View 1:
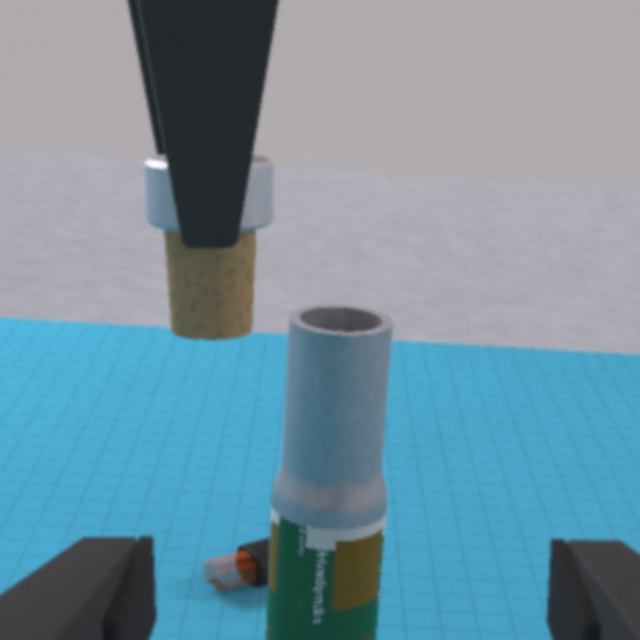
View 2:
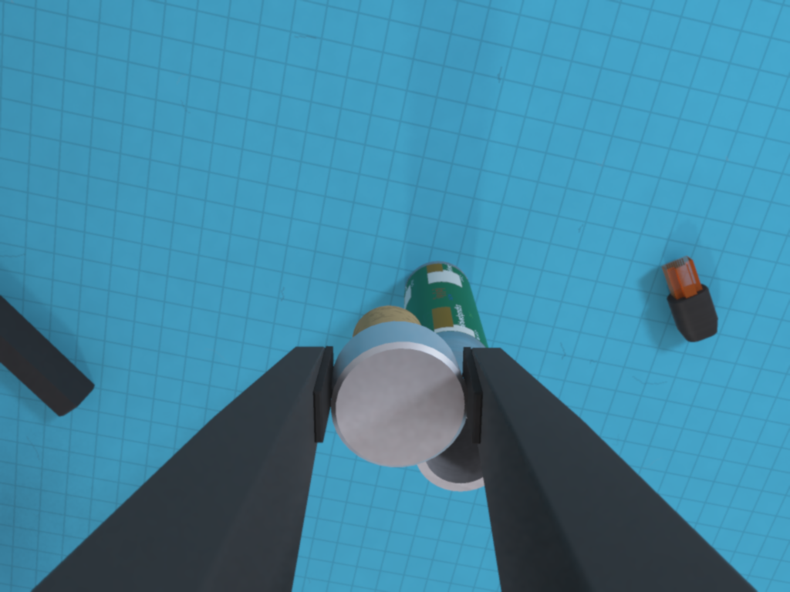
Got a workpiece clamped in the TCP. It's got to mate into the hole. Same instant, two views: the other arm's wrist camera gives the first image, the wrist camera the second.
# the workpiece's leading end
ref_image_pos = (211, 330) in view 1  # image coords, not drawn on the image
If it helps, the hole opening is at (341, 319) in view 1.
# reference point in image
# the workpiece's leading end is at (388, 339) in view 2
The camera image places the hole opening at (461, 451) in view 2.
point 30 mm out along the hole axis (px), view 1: (348, 197)
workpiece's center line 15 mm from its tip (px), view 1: (210, 264)
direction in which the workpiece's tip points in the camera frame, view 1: [-0.02, 0.95, 0.30]
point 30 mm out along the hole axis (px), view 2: (472, 521)
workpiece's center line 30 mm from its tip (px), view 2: (397, 391)
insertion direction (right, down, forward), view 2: [0.00, -0.32, 0.95]
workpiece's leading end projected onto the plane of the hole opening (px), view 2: (388, 334)
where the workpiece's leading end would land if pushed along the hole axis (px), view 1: (211, 345)

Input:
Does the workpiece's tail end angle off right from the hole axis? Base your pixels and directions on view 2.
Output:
yes

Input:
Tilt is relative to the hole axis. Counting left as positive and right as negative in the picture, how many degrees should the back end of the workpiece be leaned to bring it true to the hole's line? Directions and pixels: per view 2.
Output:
5°

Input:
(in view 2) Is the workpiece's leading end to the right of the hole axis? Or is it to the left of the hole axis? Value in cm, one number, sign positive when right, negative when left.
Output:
-1.69

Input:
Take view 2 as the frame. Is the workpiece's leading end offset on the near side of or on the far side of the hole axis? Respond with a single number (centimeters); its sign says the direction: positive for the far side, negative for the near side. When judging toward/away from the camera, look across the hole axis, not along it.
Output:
-3.57

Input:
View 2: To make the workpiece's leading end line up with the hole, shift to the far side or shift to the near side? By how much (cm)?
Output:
far side, 3.57 cm

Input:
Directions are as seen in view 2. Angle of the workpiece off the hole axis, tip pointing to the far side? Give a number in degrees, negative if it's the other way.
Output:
1
